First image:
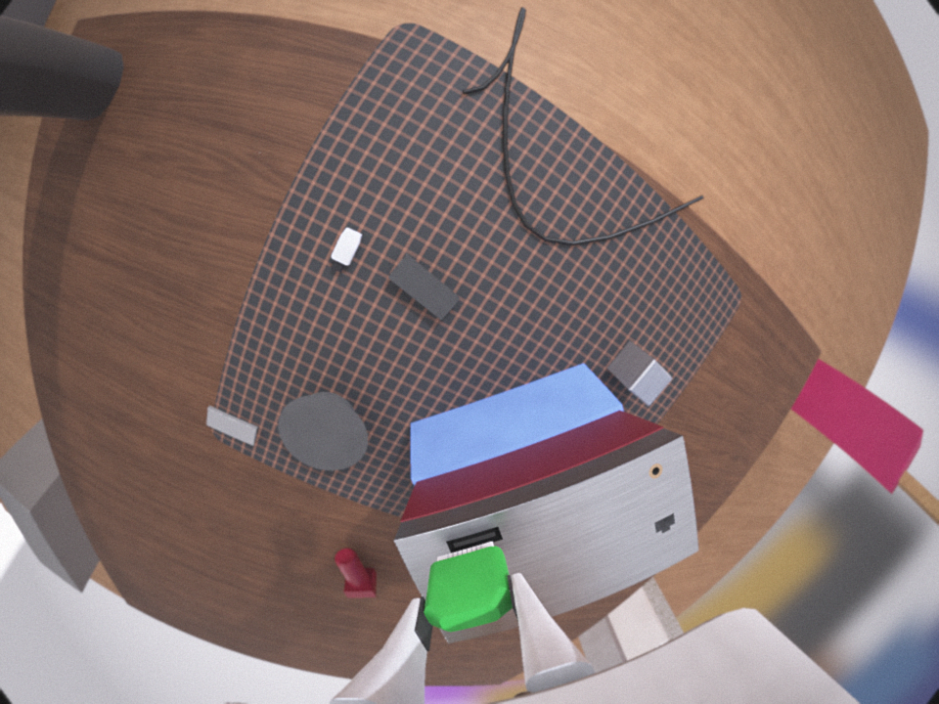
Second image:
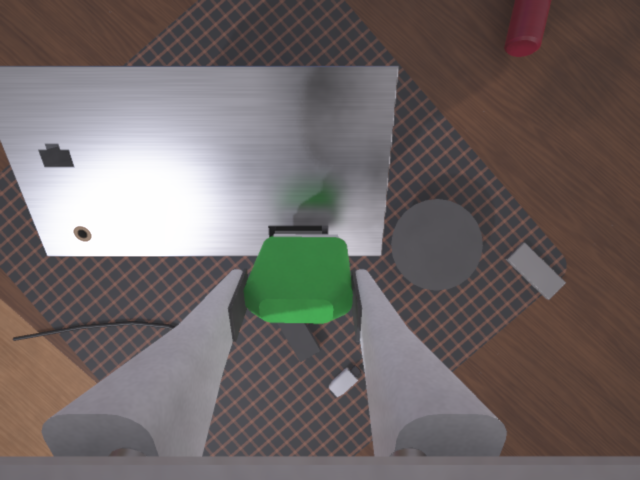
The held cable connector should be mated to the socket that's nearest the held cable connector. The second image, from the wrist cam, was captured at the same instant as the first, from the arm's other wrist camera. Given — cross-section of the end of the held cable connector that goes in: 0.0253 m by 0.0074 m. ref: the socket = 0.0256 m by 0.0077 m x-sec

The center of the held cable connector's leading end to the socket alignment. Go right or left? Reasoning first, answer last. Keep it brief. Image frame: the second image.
Tip at (306, 242), socket at (298, 233)
Gap along the axis ≈ 10.3 mm
Pushed straight in, it lands at (307, 232)
Its miss has a component of 8.5 px right
Scale that way ≈ 2.33 px/mm
Offset = 8.5 / 2.33 = 3.6 mm
Answer: left

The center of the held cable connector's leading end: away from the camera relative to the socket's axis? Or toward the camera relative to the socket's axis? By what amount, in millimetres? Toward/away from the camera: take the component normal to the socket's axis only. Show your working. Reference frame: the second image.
The second image: tip at (306, 242), socket at (298, 233)
The first image: tip at (467, 555), socket at (474, 540)
Let g be the gap along the axis, d the offset away from the second image's camera, and s the offset to the right in the second image
s ≈ 3.6 mm
In the second image it looks 2.9 mm out along the axis: 0.42 g + 0.91 d - 0.03 s = 2.9
In the first image it looks 6.9 mm out along the axis: 0.5 g - 0.85 d + 0.15 s = 6.9
Solving: g = 10.3 mm, d = -1.4 mm
Answer: toward, 1.4 mm
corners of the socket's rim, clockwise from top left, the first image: (445, 541), (498, 526), (503, 539), (451, 554)
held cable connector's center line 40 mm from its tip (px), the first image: (469, 612)
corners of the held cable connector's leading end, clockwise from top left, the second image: (274, 233), (338, 234), (337, 251), (275, 250)
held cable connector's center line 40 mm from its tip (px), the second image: (297, 303)
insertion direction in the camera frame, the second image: [0.00, -0.43, 0.90]
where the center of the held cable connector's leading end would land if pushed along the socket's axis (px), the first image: (467, 544)

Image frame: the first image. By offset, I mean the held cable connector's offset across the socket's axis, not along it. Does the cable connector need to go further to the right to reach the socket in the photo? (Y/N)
Y

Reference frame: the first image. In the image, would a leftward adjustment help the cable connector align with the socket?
No
